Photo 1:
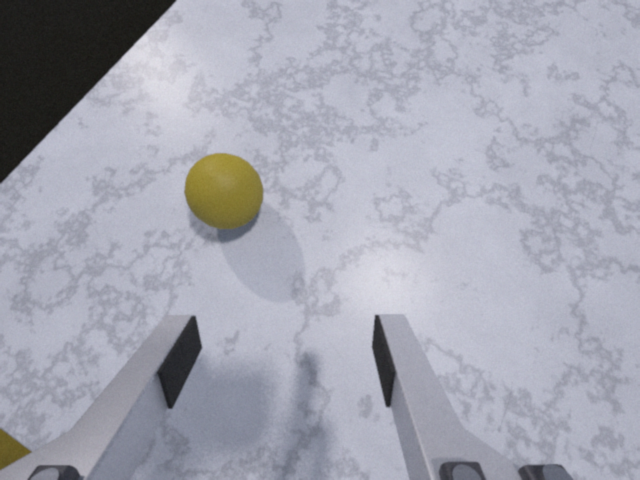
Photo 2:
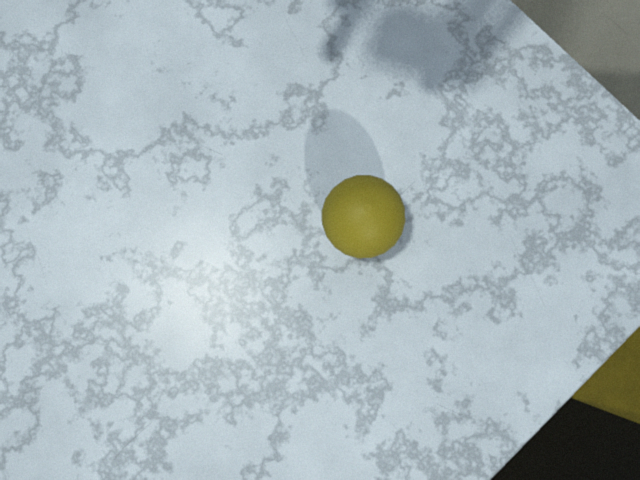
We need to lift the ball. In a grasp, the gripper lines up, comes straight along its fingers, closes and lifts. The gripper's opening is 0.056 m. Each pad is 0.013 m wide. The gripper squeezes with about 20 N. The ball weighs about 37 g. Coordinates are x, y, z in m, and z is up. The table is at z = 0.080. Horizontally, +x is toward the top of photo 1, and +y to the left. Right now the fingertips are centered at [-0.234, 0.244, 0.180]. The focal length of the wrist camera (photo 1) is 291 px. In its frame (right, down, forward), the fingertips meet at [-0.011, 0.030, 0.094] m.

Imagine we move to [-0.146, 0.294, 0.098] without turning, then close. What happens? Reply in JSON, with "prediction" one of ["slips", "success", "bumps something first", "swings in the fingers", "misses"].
{"prediction": "success"}

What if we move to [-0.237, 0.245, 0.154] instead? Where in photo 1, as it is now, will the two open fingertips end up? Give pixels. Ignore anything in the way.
[221, 339] and [358, 338]

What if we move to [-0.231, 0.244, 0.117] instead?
[246, 324] and [351, 324]

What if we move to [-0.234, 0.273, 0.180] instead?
[108, 331] and [282, 330]

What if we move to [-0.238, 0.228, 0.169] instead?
[254, 343] and [411, 342]

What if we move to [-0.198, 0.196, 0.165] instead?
[342, 238] and [479, 238]

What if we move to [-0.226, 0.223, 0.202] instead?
[252, 303] and [468, 303]

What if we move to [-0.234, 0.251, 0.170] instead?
[191, 334] and [347, 333]
